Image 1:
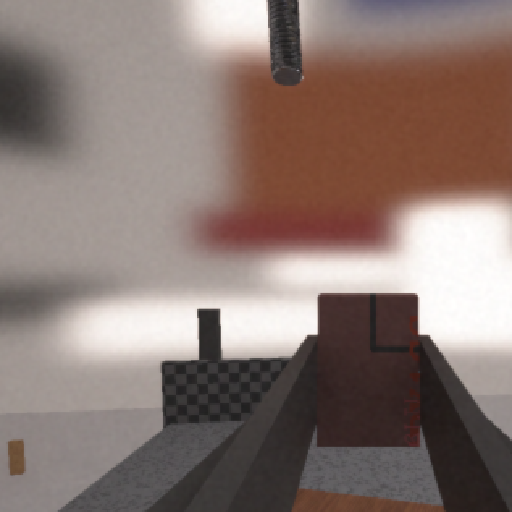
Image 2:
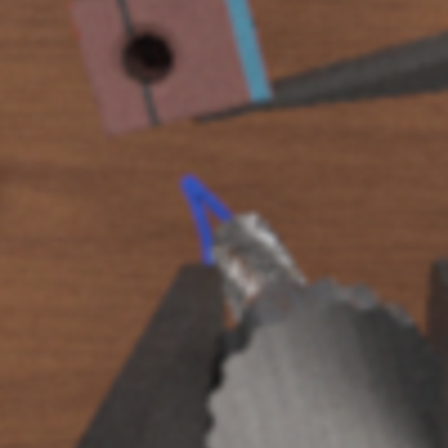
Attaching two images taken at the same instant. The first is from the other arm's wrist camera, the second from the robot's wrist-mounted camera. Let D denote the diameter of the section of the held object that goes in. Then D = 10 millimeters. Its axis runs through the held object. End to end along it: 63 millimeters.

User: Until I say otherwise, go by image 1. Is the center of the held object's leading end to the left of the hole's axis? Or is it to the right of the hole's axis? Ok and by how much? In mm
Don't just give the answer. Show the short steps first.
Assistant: Tip at x=287, y=78, hole at x=366, y=303
Gap along the axis ≈ 70.0 mm
Pushed straight in, it lands at x=283, y=298
Its miss has a component of 83.3 px to the left
Scale that way ≈ 3.2 px/mm
Offset = 83.3 / 3.2 = 26.0 mm
So: Left, 26.0 mm

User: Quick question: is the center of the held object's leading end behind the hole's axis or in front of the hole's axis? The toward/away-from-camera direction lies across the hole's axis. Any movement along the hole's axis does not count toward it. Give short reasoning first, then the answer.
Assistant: Tip at x=287, y=78, hole at x=366, y=303
Gap along the axis ≈ 70.0 mm
Pushed straight in, it lands at x=283, y=298
Its miss has a component of 3.8 px toward the viewer
Scale that way ≈ 0.45 px/mm
Offset = 3.8 / 0.45 = 8.4 mm
So: In front

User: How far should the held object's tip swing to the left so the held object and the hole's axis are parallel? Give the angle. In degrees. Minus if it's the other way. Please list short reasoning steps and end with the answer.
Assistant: Tip at x=287, y=78
20 mm back along its center line: x=283, y=14
If it were straight, that would be at x=288, y=18
The difference has a component of 4.3 px to the left
At about 3.21 px/mm, that's 4.3 / 3.21 = 1.3 mm
Its rear end leans asin(1.3 / 20) = 4° that way, so its tip points to the right
So: 4

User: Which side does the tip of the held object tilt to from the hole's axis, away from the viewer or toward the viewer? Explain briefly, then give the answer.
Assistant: Tip at x=287, y=78
20 mm back along its center line: x=283, y=14
If it were straight, that would be at x=288, y=18
The difference has a component of 4.6 px toward the viewer
At about 2.59 px/mm, that's 4.6 / 2.59 = 1.8 mm
Its rear end leans asin(1.8 / 20) = 5° that way, so its tip points away from the viewer
So: Away
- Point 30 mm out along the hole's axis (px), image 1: x=366, y=214
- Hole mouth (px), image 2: x=147, y=59
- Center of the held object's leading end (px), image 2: x=243, y=247
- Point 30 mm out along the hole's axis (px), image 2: x=138, y=73
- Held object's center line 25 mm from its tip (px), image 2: x=270, y=299
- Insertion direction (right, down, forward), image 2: [-0.12, -0.21, 0.97]
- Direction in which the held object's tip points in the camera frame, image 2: [-0.23, -0.24, 0.94]
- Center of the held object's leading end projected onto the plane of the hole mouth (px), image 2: x=233, y=167

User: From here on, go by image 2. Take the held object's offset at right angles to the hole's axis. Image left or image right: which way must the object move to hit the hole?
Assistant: Image left

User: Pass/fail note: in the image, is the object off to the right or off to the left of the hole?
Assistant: Off to the right
